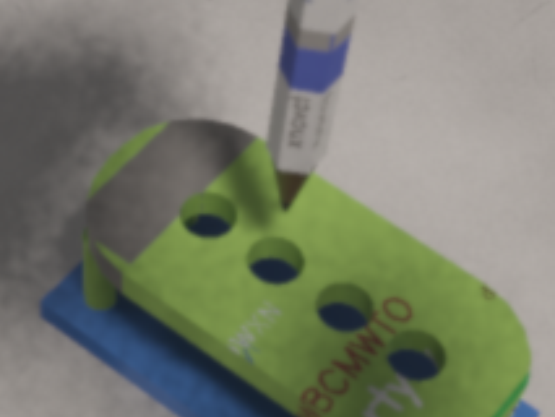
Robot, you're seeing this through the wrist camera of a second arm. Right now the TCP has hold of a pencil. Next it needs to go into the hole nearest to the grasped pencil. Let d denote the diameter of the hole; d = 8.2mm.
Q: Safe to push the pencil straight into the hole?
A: Yes. It's lined up and straight, so guide it straight in.
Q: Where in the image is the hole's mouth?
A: (275, 260)
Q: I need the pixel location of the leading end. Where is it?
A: (285, 210)
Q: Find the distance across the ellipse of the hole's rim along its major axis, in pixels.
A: 58 px
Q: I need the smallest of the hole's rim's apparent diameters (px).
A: 48 px
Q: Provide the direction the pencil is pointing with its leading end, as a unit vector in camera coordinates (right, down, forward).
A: [-0.04, 0.44, 0.90]
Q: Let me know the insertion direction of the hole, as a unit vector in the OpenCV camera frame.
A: [-0.04, 0.44, 0.89]
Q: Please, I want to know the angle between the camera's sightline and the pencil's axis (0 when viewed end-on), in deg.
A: 38 deg
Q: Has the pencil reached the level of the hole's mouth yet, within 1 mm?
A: no
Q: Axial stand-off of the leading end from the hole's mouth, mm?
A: 11.5 mm
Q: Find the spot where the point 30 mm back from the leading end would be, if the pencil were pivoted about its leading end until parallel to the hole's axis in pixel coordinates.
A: (314, 49)
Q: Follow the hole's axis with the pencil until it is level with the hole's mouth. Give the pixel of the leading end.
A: (276, 260)
